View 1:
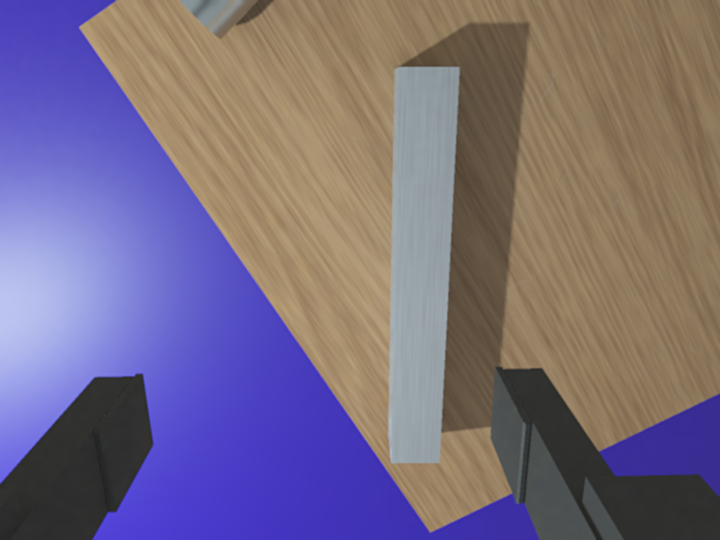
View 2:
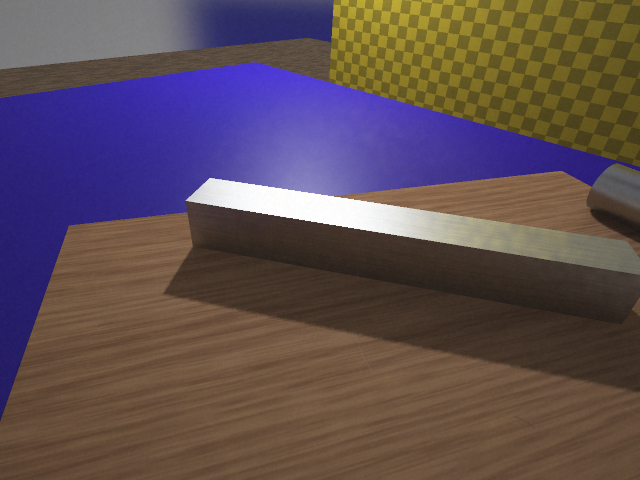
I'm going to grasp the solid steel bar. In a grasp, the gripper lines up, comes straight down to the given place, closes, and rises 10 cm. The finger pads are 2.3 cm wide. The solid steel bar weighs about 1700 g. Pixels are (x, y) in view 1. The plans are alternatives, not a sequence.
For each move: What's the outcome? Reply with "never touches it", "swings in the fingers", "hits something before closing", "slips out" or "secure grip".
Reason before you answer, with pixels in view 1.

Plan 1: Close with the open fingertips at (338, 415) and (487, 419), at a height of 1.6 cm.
Way in: clear.
The fingers overlap it by 1.4 cm from their tips.
Width at the pads: 3.0 cm
Once gripped, the pads press on it head-on.
Weight: about 1700 g
Center of mass: (418, 278), 9.3 cm horizontally from the middle of where it's gripped
That's more twist than the pads can resist.
Answer: swings in the fingers

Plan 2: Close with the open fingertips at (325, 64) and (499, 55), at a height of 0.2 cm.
Way in: clear.
The fingers overlap it by 2.9 cm from their tips.
Width at the pads: 3.0 cm
Once gripped, the pads press on it head-on.
Weight: about 1700 g
Center of mass: (418, 278), 11.5 cm horizontally from the middle of where it's gripped
That's more twist than the pads can resist.
Answer: swings in the fingers
